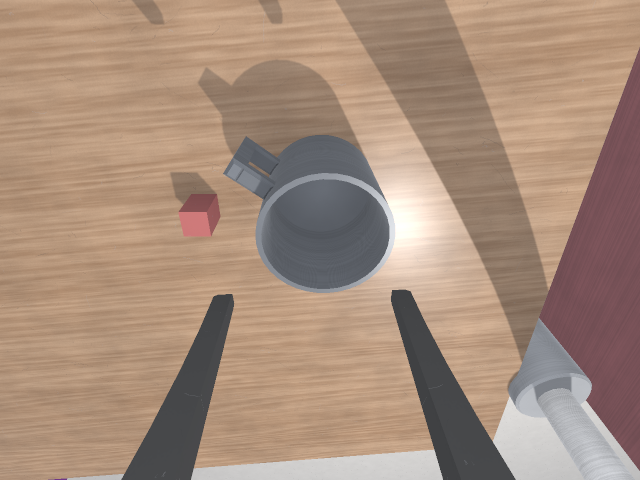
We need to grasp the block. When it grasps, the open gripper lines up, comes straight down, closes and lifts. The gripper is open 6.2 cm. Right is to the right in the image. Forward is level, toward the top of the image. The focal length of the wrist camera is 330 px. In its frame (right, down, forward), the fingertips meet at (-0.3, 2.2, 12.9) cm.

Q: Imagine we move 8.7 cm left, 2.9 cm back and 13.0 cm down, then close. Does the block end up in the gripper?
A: Yes

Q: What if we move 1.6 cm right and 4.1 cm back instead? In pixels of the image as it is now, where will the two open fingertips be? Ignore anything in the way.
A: (280, 366) and (415, 361)

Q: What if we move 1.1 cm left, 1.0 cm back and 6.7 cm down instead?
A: (238, 233) and (345, 231)

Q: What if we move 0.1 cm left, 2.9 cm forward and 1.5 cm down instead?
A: (226, 214) and (387, 211)

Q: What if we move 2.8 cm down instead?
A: (244, 258) and (378, 255)
